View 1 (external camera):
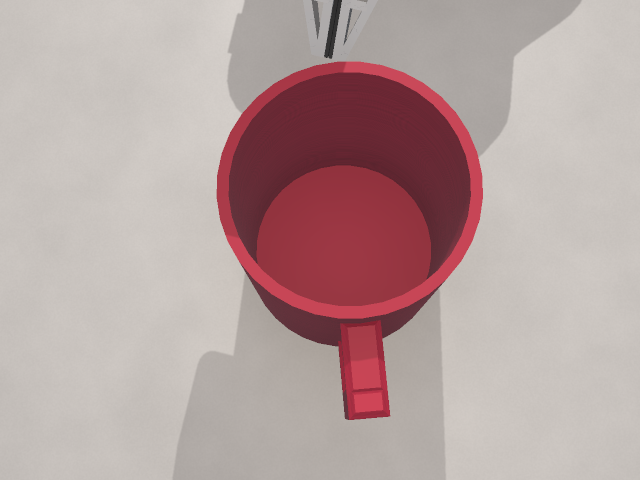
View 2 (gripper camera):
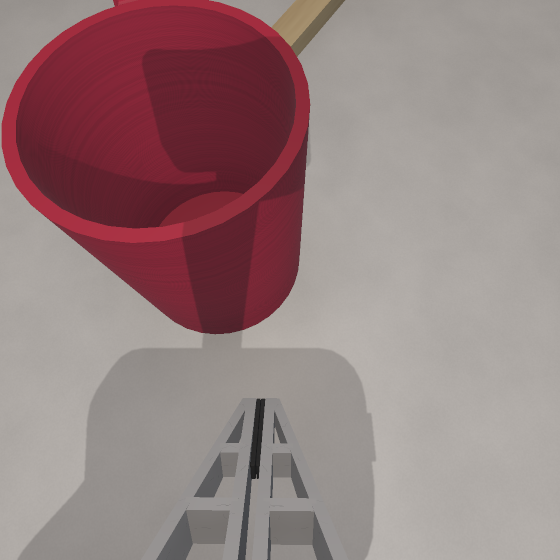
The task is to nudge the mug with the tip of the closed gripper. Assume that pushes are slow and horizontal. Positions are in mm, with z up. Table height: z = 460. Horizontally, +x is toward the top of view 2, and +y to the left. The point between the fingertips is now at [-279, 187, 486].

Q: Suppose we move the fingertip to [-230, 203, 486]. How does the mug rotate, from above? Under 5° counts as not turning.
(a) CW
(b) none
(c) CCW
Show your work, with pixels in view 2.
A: The push goes from [261, 404] to [223, 279].
In view 2, it goes mostly up.
The center of mass is at [199, 200]. Projected to the push's height, it's at [208, 221].
The push's line passes through the center of mass.
Pushing up, through the center of mass, slides it with almost no turn.
Answer: b
